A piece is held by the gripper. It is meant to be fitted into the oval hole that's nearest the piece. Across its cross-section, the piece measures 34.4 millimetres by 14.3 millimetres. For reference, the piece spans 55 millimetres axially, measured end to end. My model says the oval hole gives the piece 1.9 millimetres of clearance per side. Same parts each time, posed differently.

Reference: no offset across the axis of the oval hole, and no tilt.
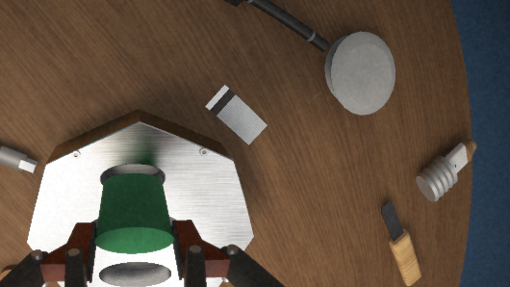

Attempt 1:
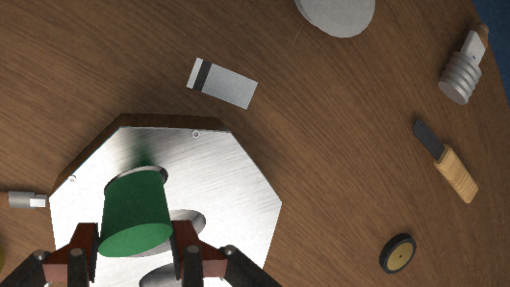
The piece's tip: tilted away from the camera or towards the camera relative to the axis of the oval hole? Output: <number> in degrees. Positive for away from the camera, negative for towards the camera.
0

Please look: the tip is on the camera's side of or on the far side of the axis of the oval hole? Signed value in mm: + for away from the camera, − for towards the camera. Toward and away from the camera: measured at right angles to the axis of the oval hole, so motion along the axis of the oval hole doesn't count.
0

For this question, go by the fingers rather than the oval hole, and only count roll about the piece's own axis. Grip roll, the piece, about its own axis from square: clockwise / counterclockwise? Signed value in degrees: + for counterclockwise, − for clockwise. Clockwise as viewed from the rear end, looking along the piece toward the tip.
20

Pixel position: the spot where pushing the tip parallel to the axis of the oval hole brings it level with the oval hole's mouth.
[133, 183]

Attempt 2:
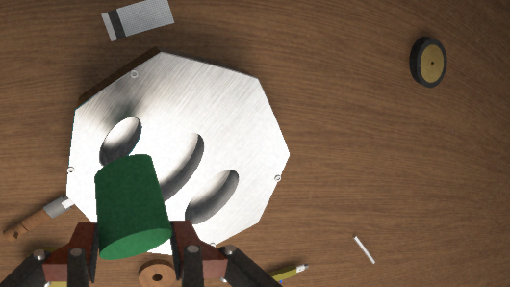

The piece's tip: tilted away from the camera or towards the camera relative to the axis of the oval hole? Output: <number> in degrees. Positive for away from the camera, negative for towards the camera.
-10

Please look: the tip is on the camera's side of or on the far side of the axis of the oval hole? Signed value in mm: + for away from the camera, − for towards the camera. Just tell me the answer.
4

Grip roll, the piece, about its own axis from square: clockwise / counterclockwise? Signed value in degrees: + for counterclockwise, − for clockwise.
20

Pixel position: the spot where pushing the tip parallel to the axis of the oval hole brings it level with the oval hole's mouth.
[121, 148]
